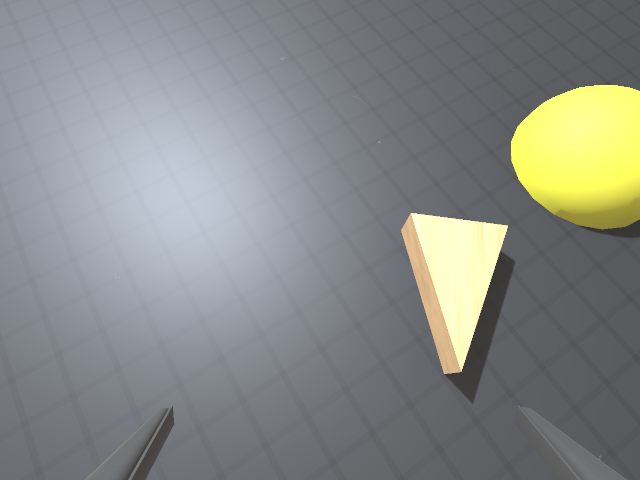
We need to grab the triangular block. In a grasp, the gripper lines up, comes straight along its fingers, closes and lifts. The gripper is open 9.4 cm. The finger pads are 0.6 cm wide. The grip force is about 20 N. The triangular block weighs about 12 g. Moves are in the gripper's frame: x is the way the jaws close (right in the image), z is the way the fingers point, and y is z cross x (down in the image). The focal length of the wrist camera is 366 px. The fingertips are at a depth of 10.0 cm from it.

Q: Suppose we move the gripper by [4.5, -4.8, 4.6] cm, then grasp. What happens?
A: The fingers miss it, and close on air.

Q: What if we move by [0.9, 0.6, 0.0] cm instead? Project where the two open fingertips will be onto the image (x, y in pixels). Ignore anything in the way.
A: [206, 432] and [543, 431]
